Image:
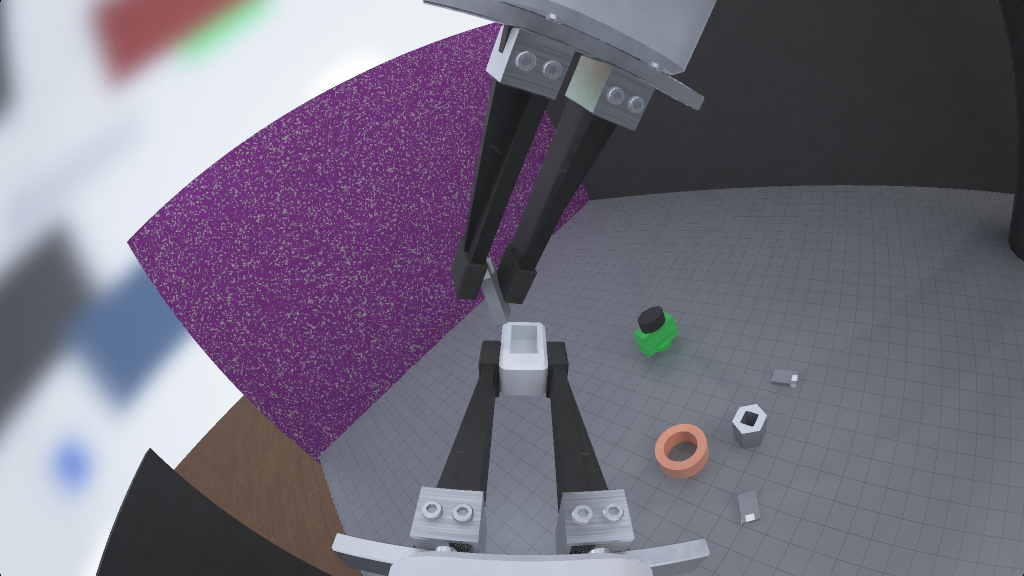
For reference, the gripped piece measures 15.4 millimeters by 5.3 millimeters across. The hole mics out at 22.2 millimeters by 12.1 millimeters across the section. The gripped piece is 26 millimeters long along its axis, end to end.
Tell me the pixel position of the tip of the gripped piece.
(503, 318)
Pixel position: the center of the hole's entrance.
(524, 338)
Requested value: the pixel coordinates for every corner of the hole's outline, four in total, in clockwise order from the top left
(511, 325), (536, 325), (538, 353), (509, 353)
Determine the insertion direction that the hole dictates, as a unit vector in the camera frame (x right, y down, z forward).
[0.00, 0.89, 0.45]
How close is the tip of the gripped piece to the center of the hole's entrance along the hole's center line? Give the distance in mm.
11 mm
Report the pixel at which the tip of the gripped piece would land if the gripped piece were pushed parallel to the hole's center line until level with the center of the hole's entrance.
(504, 338)
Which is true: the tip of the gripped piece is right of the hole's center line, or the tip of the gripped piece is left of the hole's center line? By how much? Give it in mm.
9 mm left
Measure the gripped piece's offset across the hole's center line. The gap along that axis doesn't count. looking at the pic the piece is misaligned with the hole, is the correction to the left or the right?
to the right
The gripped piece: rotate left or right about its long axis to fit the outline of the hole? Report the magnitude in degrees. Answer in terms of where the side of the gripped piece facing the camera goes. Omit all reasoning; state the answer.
2° right
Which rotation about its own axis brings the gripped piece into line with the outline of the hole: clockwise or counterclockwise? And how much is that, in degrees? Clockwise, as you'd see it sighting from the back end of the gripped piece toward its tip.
2° counterclockwise
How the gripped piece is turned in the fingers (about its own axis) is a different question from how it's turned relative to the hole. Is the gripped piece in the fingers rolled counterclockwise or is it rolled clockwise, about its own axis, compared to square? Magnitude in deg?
28° clockwise
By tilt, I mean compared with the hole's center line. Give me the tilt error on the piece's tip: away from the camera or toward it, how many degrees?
Toward the camera, 12°
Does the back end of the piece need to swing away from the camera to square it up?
No
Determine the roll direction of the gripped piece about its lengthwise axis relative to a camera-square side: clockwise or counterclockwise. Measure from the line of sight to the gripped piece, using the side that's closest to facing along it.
clockwise
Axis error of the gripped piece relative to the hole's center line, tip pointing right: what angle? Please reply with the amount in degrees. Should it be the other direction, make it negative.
19
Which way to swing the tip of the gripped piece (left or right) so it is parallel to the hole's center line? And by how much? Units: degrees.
19° left
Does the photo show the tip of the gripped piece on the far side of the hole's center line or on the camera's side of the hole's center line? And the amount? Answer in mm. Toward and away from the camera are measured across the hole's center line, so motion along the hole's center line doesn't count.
0 mm
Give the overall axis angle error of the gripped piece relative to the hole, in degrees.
22
